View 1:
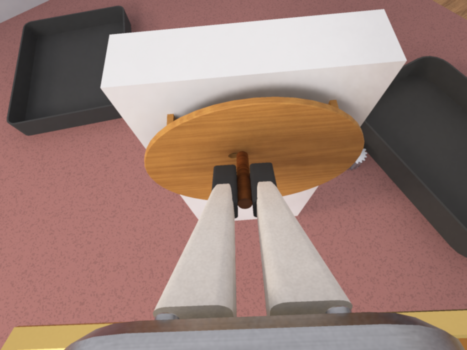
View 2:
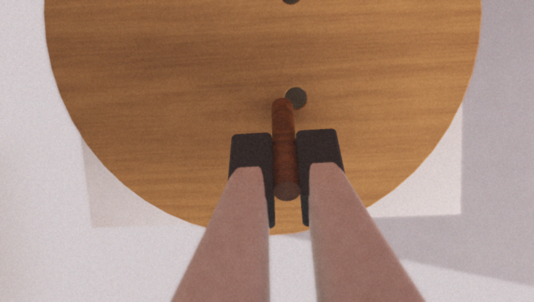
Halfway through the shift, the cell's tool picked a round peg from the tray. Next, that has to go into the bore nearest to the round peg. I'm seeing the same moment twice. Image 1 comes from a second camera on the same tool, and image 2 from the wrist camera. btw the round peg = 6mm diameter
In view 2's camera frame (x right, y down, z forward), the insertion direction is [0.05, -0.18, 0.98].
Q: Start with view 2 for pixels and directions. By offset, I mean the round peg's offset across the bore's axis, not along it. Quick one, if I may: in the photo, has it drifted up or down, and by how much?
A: Down, 2.3 mm
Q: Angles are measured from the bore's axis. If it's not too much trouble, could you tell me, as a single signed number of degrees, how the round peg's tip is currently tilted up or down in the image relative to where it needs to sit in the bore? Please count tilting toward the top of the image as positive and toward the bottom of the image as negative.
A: +28°
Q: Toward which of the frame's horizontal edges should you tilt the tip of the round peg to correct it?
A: Toward the bottom edge
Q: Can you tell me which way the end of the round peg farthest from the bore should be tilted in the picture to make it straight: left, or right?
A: Left
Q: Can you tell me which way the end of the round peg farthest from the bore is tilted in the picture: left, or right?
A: Right
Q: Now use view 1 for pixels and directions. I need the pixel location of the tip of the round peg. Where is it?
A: [242, 156]
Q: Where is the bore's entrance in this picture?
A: [234, 155]
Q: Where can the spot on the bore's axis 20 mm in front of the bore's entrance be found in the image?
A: [237, 192]
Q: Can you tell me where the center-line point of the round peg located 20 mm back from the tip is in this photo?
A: [243, 181]
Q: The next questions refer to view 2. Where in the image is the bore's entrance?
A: [295, 98]
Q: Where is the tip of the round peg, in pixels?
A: [282, 107]
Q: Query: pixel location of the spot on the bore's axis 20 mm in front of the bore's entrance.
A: [296, 104]
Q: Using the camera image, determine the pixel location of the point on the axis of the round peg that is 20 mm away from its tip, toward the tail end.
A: [284, 152]
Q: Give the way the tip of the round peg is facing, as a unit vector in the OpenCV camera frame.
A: [-0.01, -0.62, 0.78]
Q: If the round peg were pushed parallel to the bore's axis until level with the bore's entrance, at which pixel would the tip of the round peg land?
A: [282, 106]
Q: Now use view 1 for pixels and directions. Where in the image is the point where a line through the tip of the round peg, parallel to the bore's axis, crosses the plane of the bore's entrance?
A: [242, 153]
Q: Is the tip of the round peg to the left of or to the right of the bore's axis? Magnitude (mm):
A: 3.9 mm right
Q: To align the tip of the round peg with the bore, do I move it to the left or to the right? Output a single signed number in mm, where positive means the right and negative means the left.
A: -3.9
